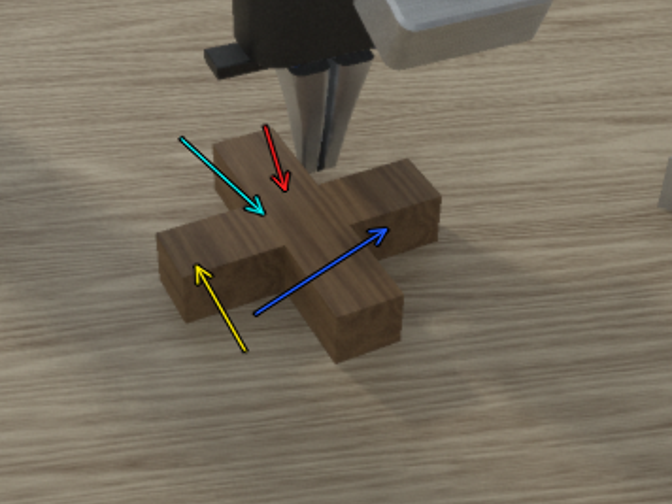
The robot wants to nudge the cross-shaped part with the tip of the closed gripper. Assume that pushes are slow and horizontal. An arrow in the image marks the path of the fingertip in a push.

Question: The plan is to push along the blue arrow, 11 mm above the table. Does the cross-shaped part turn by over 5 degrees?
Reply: Yes.
